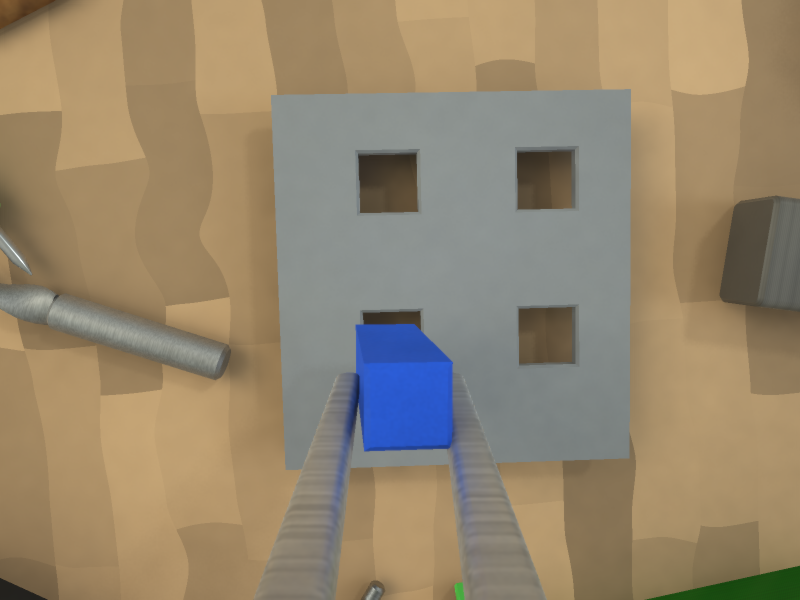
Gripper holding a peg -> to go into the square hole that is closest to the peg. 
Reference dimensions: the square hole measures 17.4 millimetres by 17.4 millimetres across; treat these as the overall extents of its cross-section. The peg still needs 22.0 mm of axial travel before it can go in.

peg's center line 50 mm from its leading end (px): [404, 398]

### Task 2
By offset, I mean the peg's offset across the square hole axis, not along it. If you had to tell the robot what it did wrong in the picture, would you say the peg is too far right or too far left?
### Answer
I'd say it's too far left.

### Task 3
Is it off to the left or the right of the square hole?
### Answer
left

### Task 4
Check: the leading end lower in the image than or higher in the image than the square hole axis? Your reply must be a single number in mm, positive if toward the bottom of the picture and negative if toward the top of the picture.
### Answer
-0.1

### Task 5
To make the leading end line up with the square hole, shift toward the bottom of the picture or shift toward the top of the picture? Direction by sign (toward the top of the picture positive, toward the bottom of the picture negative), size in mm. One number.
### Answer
-0.1
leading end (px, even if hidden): [384, 352]
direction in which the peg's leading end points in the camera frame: [-0.10, -0.08, 0.99]
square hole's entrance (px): [392, 341]

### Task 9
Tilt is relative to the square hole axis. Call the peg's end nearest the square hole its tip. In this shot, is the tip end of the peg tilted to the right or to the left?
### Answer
It's tilted to the left.

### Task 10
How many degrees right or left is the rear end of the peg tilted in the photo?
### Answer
4° right.
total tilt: 4°
